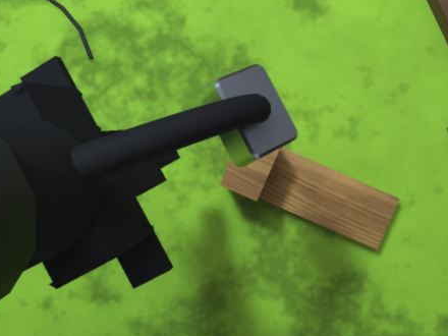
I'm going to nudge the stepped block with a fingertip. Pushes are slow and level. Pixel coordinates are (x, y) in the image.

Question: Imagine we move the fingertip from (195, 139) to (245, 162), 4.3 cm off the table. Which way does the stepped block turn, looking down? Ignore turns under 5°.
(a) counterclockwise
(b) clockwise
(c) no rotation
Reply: c
